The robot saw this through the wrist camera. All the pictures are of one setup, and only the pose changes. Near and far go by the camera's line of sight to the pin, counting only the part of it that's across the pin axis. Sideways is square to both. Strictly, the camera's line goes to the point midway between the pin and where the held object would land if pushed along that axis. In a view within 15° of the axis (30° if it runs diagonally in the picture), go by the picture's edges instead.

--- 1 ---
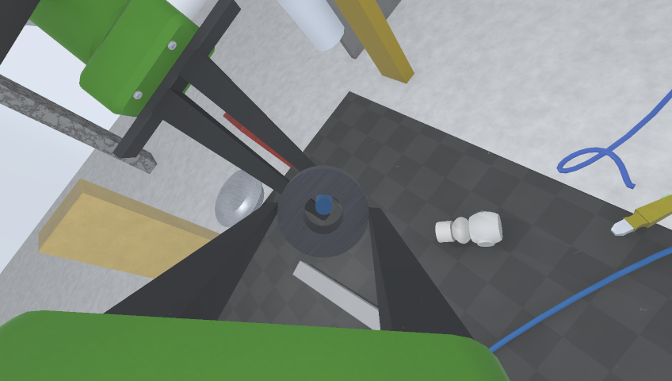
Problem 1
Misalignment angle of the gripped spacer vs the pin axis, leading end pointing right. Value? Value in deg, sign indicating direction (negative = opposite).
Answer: +0.2
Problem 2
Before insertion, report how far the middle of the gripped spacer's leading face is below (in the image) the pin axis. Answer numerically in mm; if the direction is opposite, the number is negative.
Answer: -2.2
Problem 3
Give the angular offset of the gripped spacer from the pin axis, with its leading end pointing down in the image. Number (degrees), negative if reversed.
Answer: -0.3
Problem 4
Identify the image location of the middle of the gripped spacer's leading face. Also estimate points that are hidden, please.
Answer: x=323, y=207
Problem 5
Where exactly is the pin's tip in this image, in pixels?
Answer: x=323, y=206
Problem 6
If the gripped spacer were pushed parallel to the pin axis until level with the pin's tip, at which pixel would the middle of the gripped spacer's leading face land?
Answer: x=323, y=202

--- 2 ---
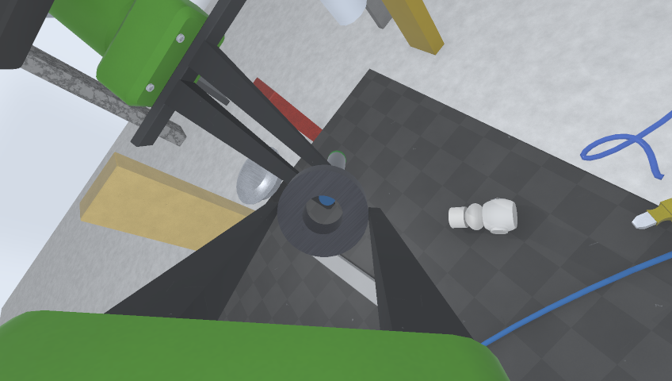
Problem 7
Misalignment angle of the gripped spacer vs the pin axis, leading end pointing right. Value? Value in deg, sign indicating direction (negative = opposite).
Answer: 0.0
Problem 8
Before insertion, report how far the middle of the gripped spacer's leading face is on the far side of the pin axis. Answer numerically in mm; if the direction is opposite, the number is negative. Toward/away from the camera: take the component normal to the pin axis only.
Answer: 0.0
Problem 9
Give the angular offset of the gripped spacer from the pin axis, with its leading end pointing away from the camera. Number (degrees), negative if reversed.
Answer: 0.0
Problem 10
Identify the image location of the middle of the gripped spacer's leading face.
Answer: x=324, y=206
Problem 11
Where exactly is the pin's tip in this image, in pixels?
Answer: x=327, y=197
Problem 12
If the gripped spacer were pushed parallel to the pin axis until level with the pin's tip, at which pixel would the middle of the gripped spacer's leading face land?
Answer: x=327, y=197

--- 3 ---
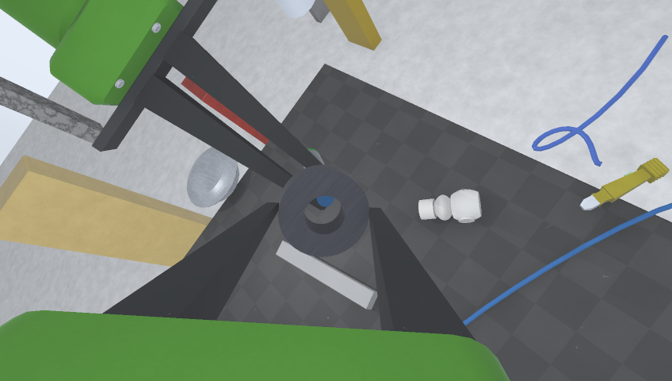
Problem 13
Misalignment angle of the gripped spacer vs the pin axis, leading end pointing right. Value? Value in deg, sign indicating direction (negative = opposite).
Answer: 0.0
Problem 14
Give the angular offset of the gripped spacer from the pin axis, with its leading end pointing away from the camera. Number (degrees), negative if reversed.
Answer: 0.0
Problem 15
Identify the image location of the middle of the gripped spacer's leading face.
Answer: x=321, y=206
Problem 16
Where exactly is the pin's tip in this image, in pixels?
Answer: x=325, y=198
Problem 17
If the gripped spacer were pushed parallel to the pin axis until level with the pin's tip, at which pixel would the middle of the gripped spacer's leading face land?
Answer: x=320, y=200

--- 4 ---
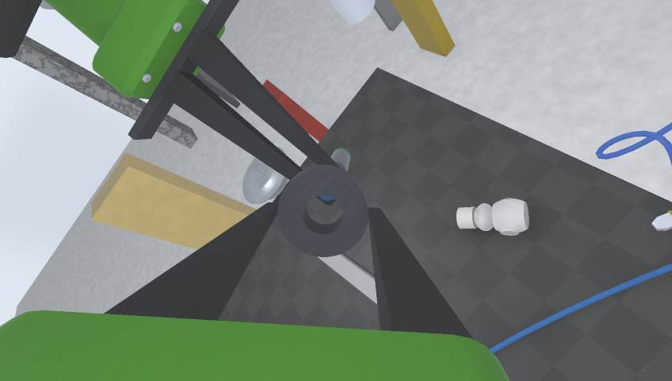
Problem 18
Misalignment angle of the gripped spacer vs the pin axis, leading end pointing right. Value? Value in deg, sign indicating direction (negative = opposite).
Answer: -1.8
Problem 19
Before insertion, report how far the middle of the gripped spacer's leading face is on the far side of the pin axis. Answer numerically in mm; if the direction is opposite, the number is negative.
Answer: +5.0
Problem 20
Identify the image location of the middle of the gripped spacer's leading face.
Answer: x=324, y=206
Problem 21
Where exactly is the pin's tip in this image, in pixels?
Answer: x=327, y=192
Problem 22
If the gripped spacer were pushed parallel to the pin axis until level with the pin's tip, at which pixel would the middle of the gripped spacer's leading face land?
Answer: x=326, y=201

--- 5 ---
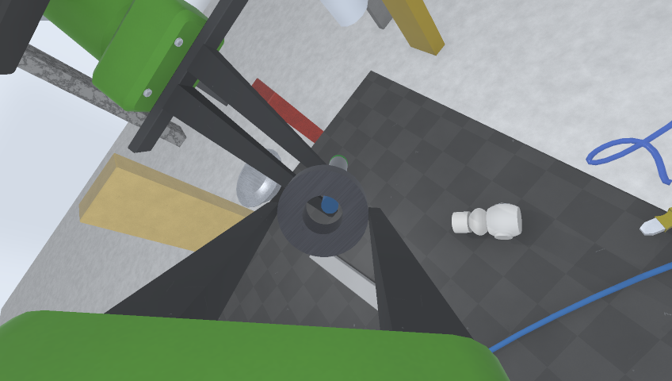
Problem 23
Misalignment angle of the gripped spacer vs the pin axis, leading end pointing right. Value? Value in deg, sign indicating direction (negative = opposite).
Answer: 0.0
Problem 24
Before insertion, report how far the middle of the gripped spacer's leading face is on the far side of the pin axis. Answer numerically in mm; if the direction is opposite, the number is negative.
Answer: -2.5
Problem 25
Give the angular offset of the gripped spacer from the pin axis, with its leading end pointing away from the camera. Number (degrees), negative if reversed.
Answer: 0.0
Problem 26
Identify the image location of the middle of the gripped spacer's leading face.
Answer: x=324, y=206
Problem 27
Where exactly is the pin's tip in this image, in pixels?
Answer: x=329, y=205
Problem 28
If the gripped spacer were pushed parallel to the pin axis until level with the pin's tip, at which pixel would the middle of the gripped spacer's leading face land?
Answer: x=326, y=200

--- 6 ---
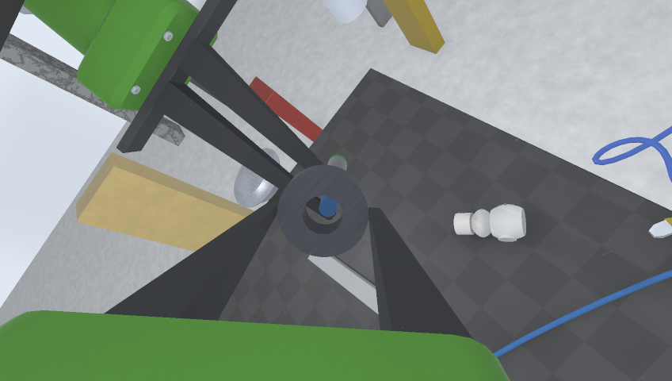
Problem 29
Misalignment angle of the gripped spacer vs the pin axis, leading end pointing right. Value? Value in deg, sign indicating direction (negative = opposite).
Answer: +0.1
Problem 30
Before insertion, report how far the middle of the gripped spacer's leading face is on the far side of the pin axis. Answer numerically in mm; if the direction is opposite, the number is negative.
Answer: -1.3
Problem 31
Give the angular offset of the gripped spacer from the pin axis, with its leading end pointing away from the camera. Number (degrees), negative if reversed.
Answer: +0.2
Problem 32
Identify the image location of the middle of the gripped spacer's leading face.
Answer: x=324, y=206
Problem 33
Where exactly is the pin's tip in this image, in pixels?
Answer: x=327, y=208
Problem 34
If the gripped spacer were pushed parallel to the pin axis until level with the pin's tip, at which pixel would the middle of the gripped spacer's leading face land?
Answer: x=325, y=205

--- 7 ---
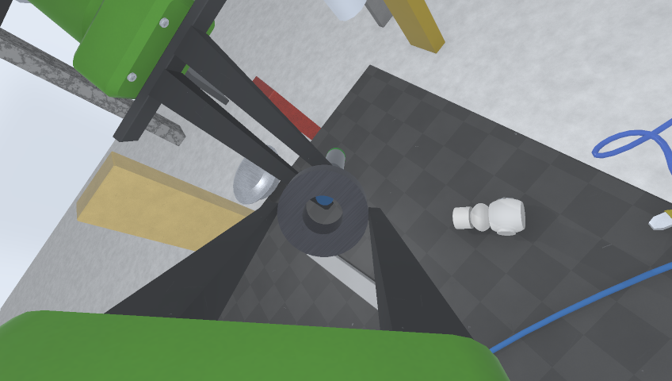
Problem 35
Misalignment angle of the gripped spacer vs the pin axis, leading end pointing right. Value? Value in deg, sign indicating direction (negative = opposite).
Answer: 0.0
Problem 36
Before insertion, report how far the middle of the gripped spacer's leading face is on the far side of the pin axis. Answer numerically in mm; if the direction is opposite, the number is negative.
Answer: +4.7
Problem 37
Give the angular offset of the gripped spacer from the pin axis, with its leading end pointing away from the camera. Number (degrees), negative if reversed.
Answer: 0.0
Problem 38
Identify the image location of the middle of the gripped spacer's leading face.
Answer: x=324, y=206
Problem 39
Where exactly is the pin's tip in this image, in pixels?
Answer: x=324, y=196
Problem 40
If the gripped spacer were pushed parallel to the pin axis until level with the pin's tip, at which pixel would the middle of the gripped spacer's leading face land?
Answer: x=325, y=205

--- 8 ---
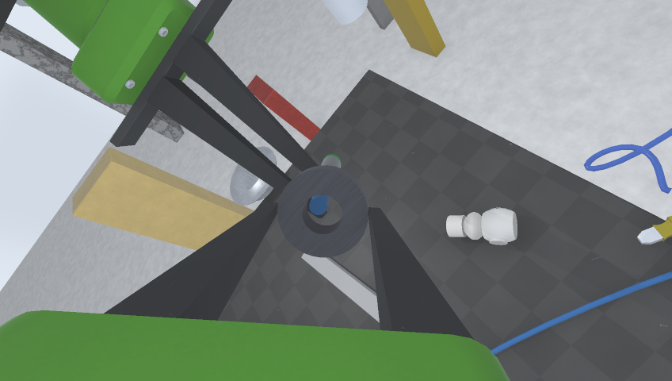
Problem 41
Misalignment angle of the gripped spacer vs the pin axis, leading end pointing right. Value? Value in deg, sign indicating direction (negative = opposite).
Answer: +3.3
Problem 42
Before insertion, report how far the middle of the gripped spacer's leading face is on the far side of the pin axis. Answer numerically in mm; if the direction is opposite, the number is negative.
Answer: -2.0
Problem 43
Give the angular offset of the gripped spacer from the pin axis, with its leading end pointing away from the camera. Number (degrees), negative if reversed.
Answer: +2.3
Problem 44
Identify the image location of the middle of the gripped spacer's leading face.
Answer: x=325, y=207
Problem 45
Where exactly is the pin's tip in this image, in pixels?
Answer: x=318, y=206
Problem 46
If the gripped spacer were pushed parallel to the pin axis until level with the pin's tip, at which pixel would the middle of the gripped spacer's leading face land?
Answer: x=326, y=205
